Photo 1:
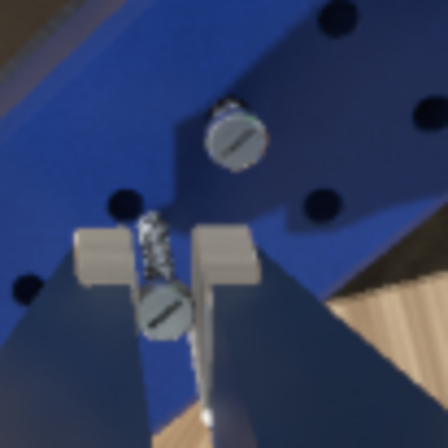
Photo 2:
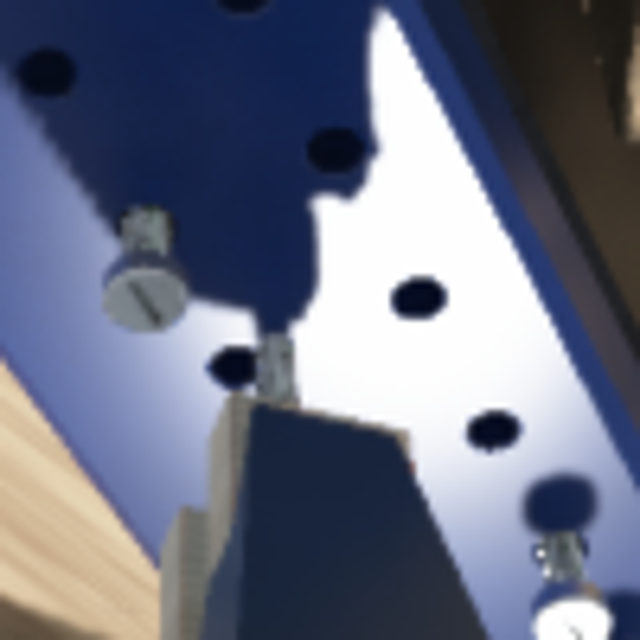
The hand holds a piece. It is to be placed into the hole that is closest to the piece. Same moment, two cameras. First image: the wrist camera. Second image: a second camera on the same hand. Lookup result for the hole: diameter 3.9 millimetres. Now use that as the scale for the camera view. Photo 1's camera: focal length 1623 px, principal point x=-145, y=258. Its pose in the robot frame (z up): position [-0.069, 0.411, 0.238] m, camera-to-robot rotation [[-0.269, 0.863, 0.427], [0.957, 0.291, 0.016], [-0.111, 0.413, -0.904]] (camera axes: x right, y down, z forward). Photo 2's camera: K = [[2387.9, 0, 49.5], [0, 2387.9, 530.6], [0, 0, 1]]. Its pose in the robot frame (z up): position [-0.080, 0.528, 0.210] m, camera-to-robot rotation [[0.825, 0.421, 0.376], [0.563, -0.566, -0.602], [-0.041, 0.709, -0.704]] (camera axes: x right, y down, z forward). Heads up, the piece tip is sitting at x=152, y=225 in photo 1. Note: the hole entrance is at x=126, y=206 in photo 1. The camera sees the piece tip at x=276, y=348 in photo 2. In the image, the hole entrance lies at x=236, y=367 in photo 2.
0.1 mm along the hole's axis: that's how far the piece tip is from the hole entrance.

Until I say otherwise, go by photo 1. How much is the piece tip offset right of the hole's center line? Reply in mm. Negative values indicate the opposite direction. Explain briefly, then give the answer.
Leading end at x=152, y=225, hole at x=126, y=206
Gap along the axis ≈ 0.1 mm
Pushed straight in, it lands at x=152, y=224
Its miss has a component of 23.2 px right
Scale that way ≈ 9.78 px/mm
Offset = 23.2 / 9.78 = 2.4 mm
Final answer: 2.4
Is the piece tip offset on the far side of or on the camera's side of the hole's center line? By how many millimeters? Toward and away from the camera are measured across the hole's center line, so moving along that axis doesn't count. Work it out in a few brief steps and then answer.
Photo 1: leading end at x=152, y=225, hole at x=126, y=206
Photo 2: leading end at x=276, y=348, hole at x=236, y=367
Let g be the gap along the axis, d the offset away from photo 1's camera, and s the offset to the right in photo 1
s ≈ 2.4 mm
In photo 1 it looks 2.2 mm out along the axis: 0.39 g + 0.92 d - 0.02 s = 2.2
In photo 2 it looks -1.3 mm out along the axis: 0.66 g + 0.16 d - 0.73 s = -1.3
Solving: g = 0.1 mm, d = 2.4 mm
Final answer: 2.4 mm to the far side
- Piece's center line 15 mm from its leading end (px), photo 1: x=161, y=286
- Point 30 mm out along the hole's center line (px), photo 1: x=140, y=337
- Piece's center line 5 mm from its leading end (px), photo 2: x=278, y=395
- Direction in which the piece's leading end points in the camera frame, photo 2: [0.04, -0.71, 0.70]
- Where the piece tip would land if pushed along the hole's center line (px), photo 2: x=276, y=347
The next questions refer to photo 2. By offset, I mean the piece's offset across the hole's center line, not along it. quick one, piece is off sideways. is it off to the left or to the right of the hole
to the right
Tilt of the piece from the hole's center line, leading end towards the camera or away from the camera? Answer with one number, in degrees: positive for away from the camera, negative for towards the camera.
0
